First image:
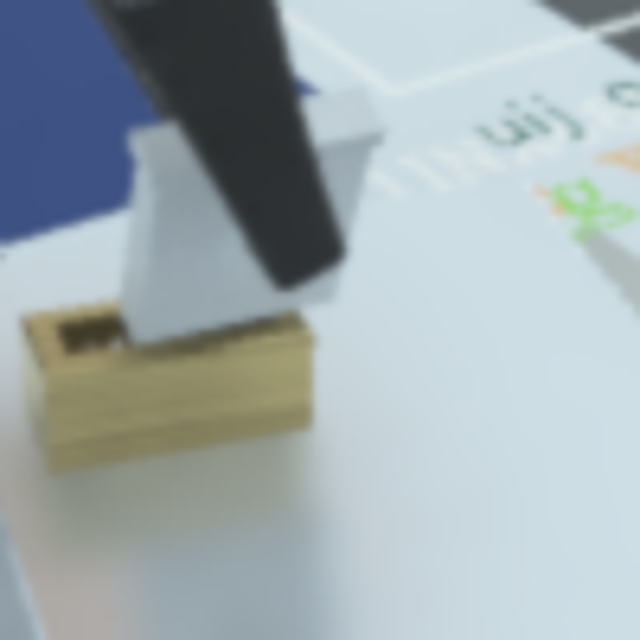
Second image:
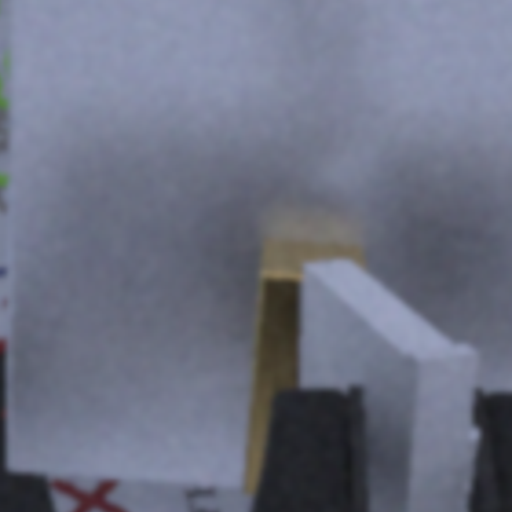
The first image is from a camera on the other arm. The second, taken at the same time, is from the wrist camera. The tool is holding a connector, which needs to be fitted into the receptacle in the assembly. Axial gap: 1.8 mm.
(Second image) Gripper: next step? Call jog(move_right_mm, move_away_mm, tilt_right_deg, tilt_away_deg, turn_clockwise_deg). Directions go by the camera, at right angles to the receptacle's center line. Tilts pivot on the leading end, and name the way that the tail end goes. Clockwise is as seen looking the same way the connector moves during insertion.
jog(-2.1, 5.5, -21, -2, 4)
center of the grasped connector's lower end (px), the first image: (226, 304)
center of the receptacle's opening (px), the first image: (165, 321)
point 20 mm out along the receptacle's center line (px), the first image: (162, 144)
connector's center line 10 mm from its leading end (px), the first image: (238, 242)
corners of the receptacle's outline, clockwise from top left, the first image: (52, 323), (261, 289), (279, 320), (66, 355)
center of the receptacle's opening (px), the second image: (302, 392)
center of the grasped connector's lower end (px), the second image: (321, 351)
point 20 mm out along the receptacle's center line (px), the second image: (304, 484)
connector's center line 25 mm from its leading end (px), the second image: (430, 463)
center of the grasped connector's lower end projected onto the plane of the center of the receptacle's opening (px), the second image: (320, 345)
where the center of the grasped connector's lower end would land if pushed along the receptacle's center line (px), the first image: (226, 320)
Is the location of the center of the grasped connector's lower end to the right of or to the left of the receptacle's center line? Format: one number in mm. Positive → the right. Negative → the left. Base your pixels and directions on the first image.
5.9
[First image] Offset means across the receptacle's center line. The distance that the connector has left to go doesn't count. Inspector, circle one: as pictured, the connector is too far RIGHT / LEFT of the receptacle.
Right
